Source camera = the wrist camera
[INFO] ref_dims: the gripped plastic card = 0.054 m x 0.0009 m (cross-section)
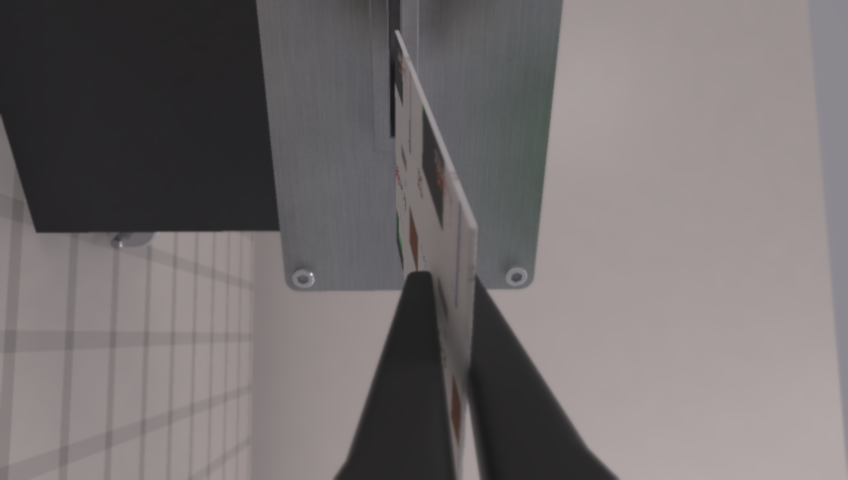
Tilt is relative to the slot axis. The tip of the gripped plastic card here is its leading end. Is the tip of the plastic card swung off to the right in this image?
No.
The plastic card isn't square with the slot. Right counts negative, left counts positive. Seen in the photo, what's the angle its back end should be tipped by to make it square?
6°
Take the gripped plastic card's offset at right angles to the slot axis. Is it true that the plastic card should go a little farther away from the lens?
No
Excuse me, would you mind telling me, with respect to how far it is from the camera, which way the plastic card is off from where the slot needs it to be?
Too far from the camera
